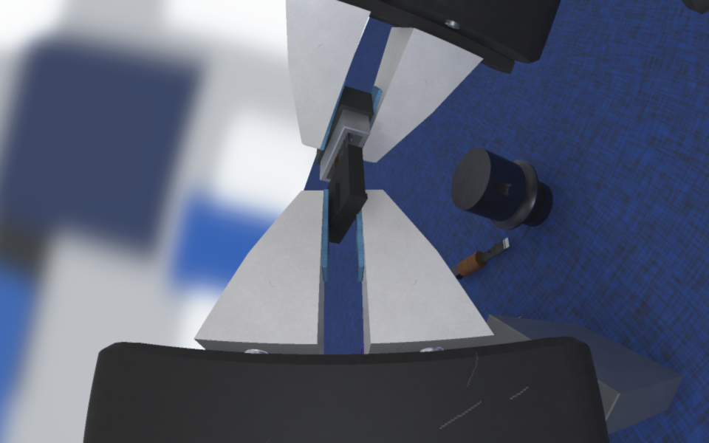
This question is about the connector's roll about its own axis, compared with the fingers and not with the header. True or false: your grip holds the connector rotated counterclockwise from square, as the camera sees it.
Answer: False
